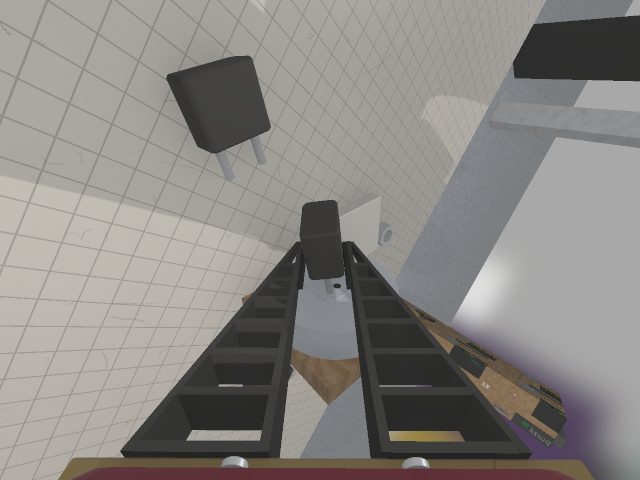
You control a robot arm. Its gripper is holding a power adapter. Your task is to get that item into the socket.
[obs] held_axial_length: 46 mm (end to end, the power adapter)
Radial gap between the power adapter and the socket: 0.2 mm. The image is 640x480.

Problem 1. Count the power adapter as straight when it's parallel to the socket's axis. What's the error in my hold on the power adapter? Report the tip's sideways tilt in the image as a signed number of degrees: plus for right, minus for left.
9°

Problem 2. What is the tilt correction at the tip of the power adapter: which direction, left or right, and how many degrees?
Left, 9°

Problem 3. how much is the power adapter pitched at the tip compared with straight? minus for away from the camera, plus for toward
-9°

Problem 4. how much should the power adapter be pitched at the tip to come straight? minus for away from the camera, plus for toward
+9°

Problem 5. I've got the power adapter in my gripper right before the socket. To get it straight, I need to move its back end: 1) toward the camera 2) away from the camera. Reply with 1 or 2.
2

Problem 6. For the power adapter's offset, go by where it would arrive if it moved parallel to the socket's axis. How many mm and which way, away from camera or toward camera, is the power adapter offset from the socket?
3.8 mm toward the camera.

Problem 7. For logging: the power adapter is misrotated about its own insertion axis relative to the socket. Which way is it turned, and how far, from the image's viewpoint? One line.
clockwise 42 degrees

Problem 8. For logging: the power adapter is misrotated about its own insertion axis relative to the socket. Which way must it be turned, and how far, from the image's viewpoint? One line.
counterclockwise 42 degrees

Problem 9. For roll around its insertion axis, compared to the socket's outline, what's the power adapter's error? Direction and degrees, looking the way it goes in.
Clockwise 42°

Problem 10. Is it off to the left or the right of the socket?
right

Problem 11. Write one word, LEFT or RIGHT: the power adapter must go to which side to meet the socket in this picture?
LEFT

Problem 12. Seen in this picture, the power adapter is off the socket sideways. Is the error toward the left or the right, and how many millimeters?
Toward the right, 2.2 mm
